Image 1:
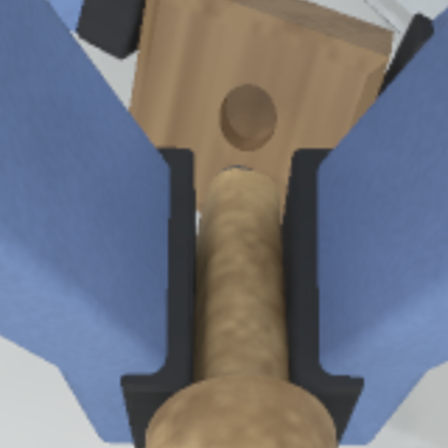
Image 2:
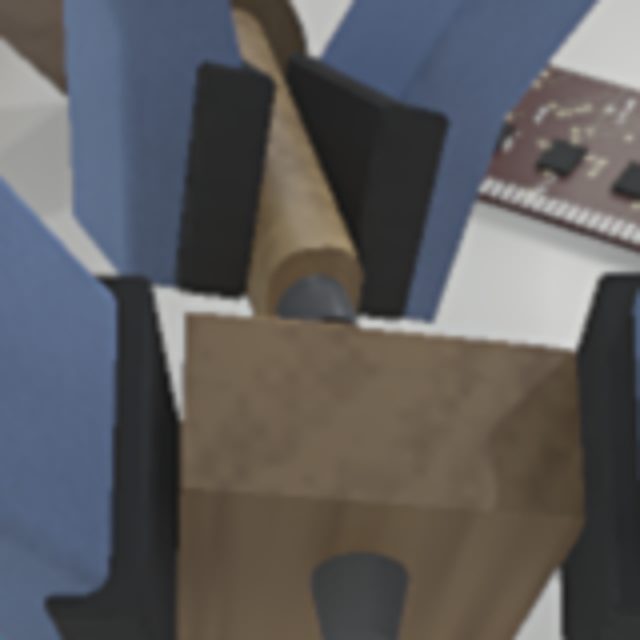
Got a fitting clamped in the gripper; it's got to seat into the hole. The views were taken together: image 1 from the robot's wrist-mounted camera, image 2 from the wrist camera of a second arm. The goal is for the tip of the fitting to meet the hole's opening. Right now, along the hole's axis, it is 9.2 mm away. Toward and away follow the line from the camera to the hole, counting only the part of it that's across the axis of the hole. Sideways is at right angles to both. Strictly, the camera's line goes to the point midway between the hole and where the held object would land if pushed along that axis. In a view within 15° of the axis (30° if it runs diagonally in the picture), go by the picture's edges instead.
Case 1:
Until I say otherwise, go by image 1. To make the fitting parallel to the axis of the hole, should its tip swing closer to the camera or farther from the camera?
Farther
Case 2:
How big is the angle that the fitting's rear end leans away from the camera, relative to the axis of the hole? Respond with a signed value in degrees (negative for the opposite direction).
9
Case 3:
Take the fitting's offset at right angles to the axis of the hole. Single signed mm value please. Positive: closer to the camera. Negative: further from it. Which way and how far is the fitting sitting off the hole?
-5
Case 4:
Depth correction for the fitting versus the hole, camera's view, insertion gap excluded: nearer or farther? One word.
nearer
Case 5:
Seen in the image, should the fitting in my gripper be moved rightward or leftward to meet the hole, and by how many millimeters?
Leftward, 3 mm
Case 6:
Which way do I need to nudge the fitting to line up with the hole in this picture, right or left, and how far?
Left, 3 mm
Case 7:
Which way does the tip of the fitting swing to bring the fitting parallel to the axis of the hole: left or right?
Right
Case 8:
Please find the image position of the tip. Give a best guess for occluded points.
(236, 192)
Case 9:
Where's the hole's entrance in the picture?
(247, 118)
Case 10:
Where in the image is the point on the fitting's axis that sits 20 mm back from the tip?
(238, 307)
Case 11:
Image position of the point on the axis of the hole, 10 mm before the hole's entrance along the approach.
(234, 144)
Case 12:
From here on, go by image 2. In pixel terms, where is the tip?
(326, 349)
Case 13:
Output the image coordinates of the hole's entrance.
(355, 403)
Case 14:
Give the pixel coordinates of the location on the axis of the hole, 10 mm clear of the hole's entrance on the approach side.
(353, 298)
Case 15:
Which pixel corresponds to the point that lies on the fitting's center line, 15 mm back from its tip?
(283, 237)
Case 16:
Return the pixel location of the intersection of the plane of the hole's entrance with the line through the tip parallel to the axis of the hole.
(327, 442)
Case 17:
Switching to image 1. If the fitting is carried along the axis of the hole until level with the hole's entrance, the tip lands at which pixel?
(248, 166)
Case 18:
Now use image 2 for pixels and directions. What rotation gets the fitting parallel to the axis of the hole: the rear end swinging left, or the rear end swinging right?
Right
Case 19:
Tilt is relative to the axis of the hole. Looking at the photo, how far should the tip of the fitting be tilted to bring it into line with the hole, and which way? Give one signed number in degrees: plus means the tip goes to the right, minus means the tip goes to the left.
-15°
